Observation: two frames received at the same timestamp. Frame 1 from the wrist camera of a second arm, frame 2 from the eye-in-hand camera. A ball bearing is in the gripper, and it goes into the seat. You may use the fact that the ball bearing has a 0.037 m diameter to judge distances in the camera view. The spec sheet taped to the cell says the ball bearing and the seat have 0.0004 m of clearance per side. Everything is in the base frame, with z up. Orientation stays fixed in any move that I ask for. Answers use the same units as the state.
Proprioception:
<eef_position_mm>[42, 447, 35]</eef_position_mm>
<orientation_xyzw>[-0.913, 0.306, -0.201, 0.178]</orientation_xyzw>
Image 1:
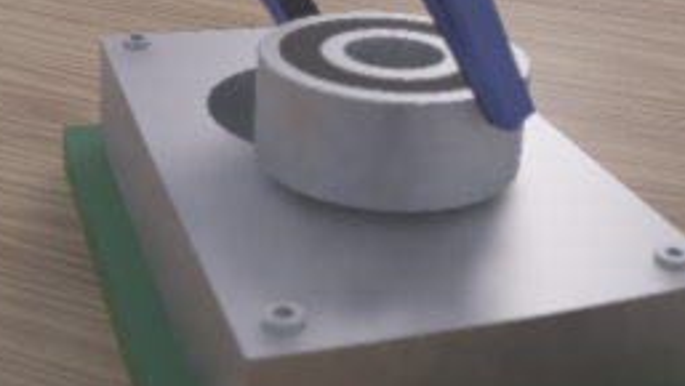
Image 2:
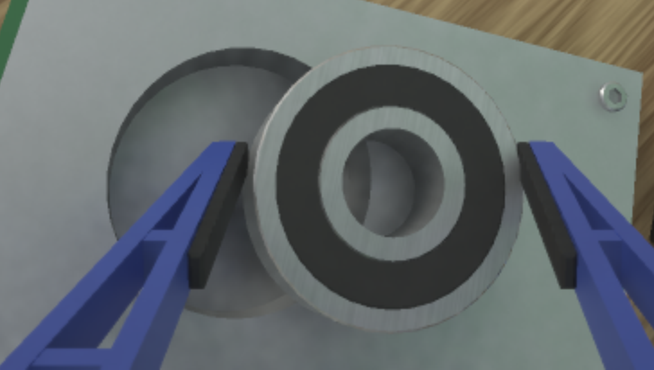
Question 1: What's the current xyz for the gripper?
[42, 447, 35]

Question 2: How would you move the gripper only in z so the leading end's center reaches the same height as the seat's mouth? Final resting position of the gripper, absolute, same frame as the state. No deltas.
[42, 447, 34]

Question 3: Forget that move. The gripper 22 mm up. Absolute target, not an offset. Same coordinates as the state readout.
[42, 447, 57]
